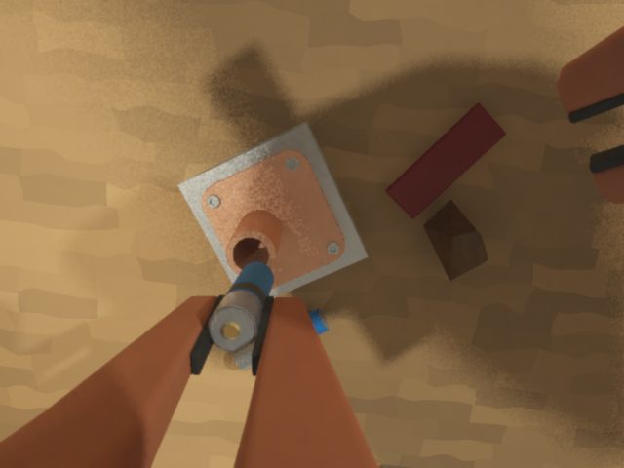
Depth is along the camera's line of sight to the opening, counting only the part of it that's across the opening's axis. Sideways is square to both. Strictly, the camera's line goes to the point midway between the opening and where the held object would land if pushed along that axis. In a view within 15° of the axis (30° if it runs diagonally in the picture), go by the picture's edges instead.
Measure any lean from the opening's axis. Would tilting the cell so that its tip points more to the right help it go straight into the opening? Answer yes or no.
no

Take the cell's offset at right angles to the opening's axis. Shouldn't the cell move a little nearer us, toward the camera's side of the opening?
Yes

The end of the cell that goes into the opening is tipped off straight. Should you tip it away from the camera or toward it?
toward

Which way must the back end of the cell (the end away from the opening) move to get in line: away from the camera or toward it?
Away from the camera

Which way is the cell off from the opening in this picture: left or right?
right

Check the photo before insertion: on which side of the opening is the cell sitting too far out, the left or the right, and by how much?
The right, 4 mm
